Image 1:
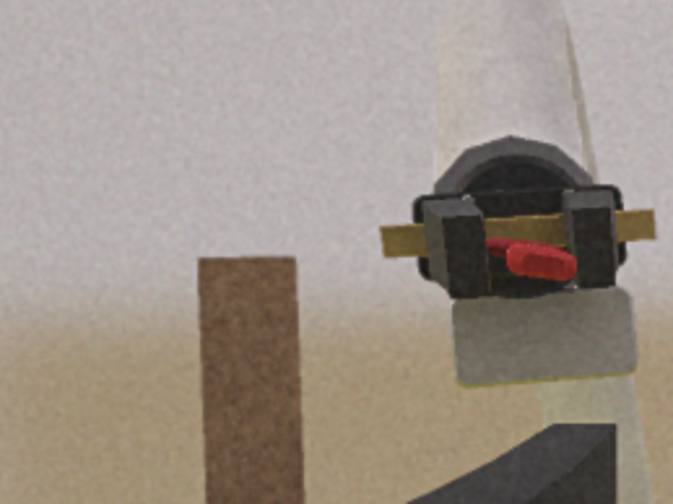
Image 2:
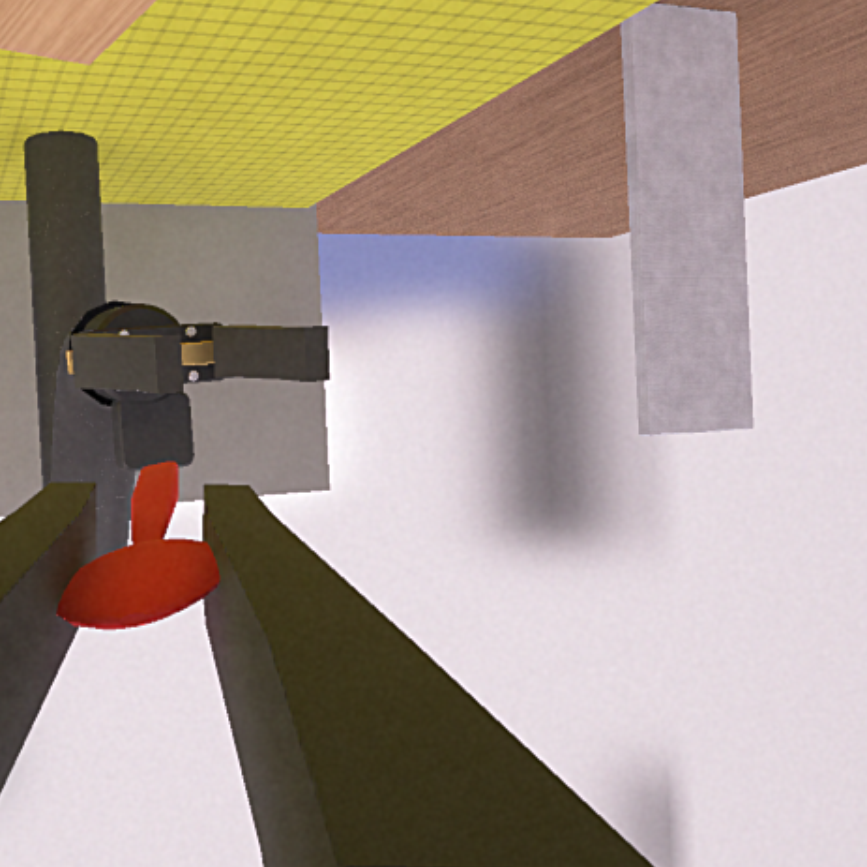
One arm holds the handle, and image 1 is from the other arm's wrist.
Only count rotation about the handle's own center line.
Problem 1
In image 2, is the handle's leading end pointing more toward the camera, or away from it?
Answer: away
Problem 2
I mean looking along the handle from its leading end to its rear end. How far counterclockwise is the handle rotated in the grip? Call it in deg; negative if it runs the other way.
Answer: -13
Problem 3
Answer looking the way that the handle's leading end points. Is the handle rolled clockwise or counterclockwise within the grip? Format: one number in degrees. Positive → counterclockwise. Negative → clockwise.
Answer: 13
